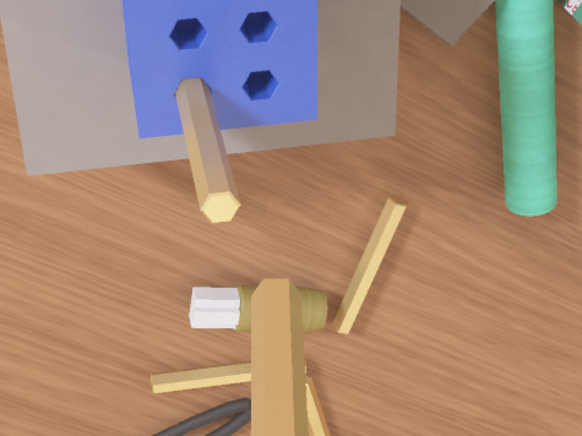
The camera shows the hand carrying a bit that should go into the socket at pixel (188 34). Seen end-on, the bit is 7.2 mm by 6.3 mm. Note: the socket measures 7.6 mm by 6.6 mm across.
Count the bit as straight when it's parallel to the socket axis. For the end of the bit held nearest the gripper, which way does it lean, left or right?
left

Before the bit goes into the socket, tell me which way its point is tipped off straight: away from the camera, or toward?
Toward

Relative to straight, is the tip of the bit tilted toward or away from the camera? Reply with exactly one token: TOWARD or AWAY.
TOWARD

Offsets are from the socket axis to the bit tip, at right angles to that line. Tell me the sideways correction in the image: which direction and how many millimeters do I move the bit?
Left, 3 mm

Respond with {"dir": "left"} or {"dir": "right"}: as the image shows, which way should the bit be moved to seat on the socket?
{"dir": "left"}

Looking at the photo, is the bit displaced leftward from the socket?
No

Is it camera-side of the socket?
No.
